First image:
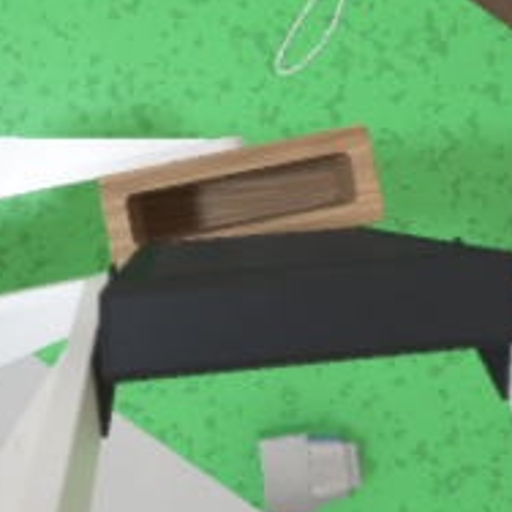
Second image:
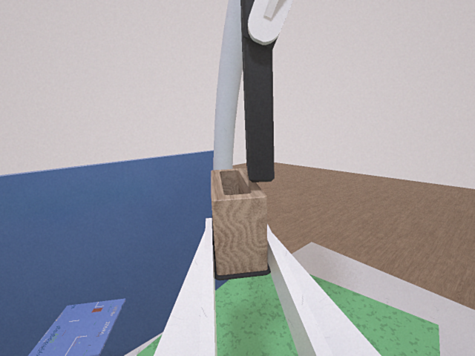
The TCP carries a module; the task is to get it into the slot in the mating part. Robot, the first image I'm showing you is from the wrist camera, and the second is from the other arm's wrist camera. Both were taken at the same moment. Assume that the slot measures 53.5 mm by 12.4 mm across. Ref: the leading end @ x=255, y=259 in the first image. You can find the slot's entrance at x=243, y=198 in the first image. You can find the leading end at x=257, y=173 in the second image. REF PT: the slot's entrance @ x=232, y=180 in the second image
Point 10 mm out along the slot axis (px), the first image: x=244, y=198
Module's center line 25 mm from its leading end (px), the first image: x=266, y=268
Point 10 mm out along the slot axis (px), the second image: x=231, y=162
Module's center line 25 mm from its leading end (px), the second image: x=256, y=126
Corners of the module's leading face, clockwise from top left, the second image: x=248, y=167, x=261, y=166, x=271, y=181, x=252, y=182
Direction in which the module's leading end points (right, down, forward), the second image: [0.04, 0.98, 0.18]
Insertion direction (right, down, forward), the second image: [0.04, 0.97, 0.23]
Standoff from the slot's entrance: 3.0 mm
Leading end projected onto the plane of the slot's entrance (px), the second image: x=257, y=178
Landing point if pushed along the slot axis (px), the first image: x=255, y=258

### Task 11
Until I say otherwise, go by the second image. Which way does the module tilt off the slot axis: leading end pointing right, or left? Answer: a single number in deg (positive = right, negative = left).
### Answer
0

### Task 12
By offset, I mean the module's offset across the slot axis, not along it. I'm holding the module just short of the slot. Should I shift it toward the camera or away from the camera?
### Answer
I should shift it toward the camera.

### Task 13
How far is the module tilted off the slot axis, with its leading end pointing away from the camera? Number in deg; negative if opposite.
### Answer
-3

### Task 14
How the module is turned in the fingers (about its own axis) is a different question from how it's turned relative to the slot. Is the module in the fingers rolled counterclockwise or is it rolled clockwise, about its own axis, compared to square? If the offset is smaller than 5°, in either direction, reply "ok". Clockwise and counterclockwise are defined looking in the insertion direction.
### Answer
ok

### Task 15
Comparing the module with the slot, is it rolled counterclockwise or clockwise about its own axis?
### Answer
Clockwise

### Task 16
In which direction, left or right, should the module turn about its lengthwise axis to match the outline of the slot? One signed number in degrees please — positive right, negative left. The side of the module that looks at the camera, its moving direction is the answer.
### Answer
8

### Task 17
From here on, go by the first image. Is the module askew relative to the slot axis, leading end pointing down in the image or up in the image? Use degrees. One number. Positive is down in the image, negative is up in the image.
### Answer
0
